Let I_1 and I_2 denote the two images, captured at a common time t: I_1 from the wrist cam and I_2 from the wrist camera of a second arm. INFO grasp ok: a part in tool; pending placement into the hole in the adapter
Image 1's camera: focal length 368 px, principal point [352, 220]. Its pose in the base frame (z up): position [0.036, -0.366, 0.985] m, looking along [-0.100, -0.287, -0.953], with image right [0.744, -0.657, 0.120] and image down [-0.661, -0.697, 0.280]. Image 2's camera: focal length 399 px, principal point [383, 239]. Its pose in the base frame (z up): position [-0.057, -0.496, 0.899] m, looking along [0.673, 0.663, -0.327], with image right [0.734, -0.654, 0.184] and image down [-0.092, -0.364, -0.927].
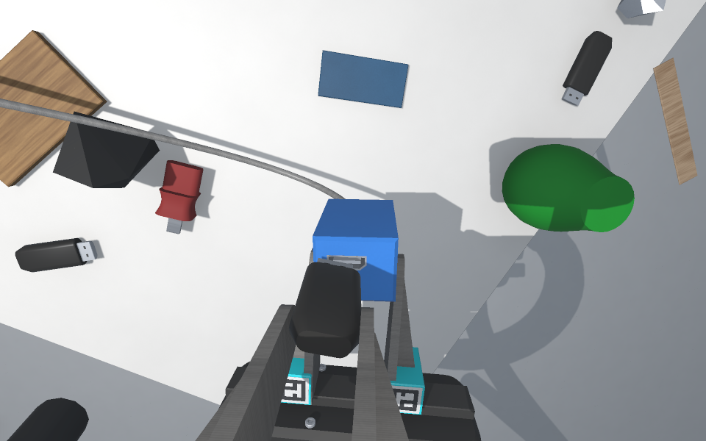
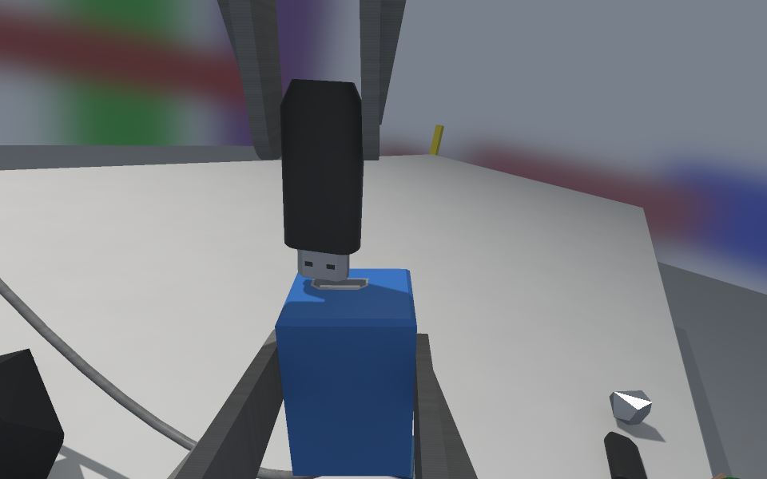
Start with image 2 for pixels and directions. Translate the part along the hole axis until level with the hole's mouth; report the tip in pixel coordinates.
[322, 284]
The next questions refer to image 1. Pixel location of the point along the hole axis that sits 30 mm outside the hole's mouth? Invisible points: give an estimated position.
[339, 304]
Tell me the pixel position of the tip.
[334, 266]
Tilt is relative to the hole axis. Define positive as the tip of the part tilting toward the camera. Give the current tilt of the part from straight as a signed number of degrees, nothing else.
-3
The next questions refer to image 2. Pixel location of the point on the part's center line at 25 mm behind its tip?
[322, 187]
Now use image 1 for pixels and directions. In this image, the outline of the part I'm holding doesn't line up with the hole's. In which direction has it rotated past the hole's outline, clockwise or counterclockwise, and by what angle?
Clockwise, 12°.
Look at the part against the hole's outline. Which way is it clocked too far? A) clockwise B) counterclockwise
A
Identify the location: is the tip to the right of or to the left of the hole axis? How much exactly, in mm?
4.5 mm left
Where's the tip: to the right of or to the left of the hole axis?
left
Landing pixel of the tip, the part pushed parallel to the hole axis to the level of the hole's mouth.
[335, 263]
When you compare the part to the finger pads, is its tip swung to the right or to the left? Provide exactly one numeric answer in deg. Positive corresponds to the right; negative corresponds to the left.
-3
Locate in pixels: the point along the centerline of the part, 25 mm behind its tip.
[330, 297]
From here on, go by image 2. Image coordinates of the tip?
[322, 276]
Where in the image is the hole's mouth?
[339, 283]
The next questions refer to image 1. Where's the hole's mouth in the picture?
[346, 262]
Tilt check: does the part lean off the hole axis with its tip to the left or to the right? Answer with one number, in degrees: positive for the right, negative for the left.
-2
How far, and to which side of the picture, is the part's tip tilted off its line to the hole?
2° to the left
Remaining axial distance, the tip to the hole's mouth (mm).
2.5 mm
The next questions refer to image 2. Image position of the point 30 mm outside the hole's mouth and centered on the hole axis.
[335, 178]
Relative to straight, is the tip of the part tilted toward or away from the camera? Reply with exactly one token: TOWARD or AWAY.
TOWARD
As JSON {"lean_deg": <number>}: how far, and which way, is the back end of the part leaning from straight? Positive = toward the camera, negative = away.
{"lean_deg": -2}
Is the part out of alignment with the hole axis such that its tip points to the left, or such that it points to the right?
left
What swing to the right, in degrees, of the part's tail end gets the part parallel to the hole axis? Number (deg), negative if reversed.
-3
